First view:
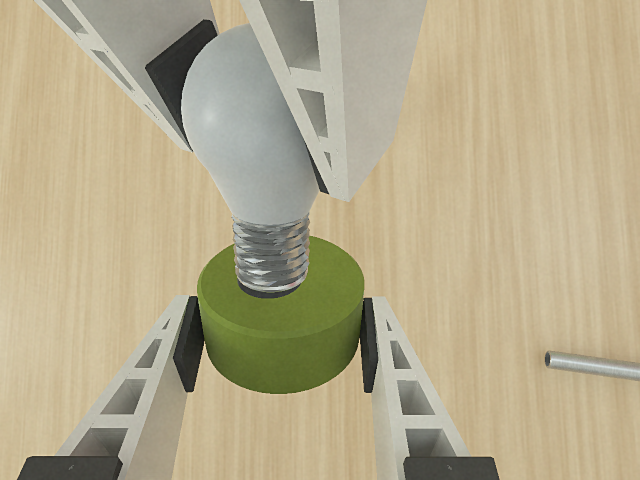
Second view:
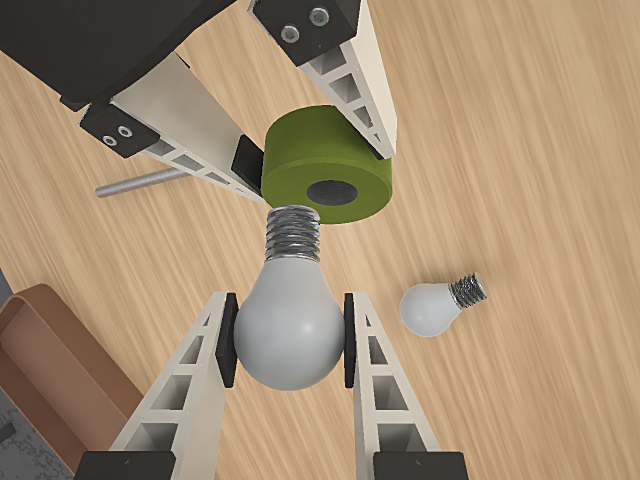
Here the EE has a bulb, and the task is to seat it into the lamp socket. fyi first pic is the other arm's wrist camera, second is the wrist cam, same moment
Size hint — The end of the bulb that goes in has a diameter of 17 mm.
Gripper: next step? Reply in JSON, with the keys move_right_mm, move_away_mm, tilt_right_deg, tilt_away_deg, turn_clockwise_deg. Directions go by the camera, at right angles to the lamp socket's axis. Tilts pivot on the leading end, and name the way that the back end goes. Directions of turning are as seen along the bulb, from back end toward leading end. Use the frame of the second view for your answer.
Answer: {"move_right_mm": 12.4, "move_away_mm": 12.0, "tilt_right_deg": -1, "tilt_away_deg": -3, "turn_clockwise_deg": 0}
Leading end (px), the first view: (272, 272)
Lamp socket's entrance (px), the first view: (270, 277)
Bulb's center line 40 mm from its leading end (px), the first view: (267, 94)
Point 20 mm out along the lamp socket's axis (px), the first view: (267, 215)
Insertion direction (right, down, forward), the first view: [-0.03, 0.84, 0.54]
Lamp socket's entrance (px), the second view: (331, 193)
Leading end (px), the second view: (293, 214)
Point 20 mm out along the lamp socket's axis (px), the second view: (330, 246)
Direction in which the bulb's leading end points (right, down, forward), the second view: [0.00, -0.93, 0.37]
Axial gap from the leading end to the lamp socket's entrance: 14.9 mm
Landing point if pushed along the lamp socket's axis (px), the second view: (296, 173)
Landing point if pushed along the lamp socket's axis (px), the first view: (274, 319)
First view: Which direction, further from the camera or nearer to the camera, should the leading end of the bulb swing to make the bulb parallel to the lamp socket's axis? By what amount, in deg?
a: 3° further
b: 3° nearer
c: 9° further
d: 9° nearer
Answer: a
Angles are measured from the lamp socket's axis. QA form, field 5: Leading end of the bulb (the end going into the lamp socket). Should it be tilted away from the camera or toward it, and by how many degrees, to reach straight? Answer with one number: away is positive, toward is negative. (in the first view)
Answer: 3°
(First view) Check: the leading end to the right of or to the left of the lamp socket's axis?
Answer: Right
